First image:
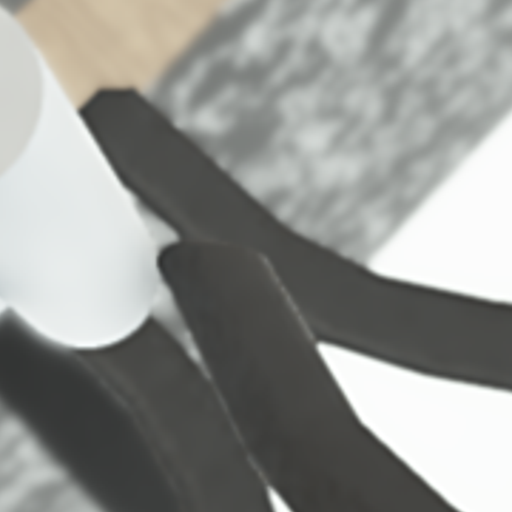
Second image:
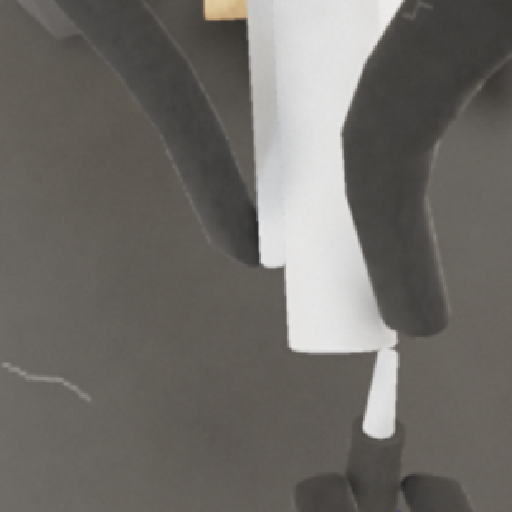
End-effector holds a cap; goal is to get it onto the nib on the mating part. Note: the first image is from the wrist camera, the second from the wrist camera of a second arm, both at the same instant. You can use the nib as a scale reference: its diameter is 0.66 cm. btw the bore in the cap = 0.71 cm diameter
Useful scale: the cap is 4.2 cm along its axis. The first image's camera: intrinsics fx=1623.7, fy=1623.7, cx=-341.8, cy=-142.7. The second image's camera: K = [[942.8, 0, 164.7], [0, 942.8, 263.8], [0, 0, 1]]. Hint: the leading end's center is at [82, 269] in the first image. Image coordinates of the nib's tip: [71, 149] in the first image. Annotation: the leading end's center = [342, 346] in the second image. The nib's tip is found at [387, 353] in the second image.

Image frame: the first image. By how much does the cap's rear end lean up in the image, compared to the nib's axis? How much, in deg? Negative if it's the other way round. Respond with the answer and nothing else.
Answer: 17
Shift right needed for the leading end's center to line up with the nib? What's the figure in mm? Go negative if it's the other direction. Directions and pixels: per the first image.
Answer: 0.5
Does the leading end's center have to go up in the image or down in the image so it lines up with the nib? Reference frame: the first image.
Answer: Up
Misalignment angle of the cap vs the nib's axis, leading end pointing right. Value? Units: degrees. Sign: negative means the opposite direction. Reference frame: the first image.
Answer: 21
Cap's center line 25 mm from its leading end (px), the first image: [6, 179]
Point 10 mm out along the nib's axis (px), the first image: [105, 155]
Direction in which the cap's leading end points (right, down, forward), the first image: [0.39, 0.41, 0.83]
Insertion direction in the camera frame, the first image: [0.02, 0.14, 0.99]
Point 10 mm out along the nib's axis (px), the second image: [398, 271]
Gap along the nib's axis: 4.4 mm
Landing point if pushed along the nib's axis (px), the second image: [339, 382]
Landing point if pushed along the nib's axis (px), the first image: [68, 262]
